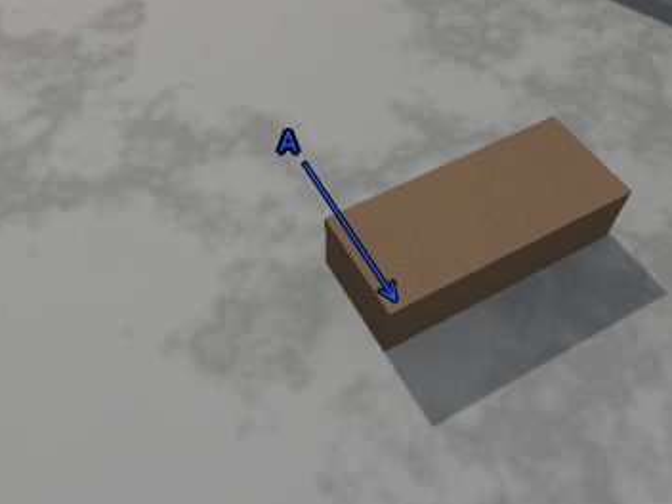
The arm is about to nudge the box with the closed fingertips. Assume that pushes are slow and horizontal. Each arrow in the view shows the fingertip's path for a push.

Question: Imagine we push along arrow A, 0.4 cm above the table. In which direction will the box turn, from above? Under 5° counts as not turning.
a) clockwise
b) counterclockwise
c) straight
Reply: b
